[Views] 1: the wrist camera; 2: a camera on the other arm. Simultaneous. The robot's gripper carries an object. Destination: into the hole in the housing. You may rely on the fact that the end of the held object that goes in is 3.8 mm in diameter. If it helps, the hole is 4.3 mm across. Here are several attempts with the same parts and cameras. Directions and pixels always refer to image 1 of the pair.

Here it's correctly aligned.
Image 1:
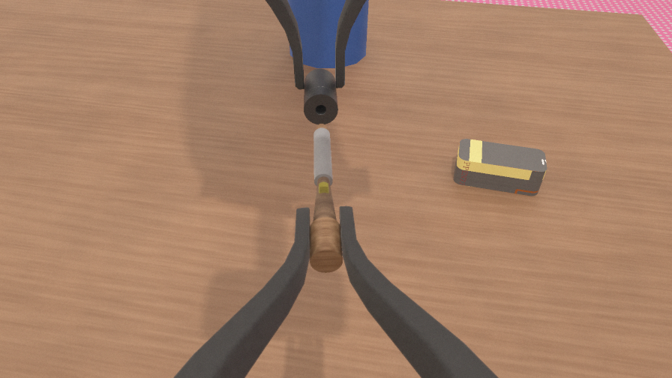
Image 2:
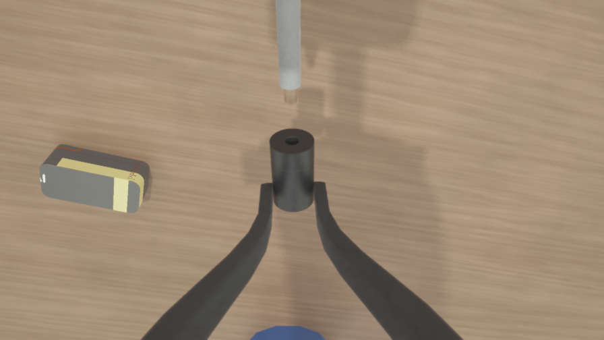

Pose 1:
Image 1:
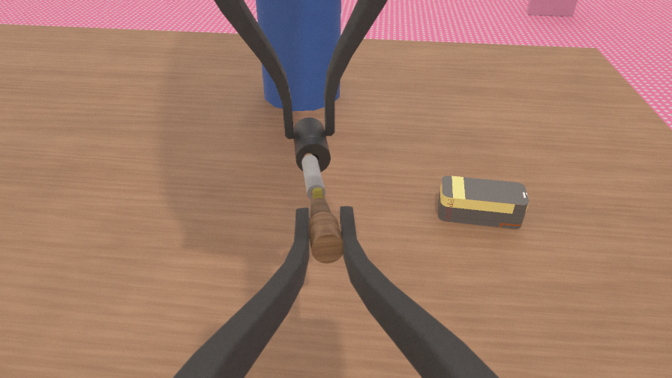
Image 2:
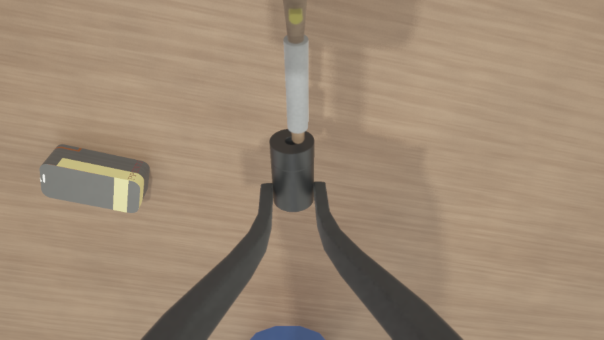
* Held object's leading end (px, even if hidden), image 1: (308, 157)
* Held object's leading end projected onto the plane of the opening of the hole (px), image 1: (308, 155)
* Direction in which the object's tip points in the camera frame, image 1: [-0.12, -0.41, 0.90]
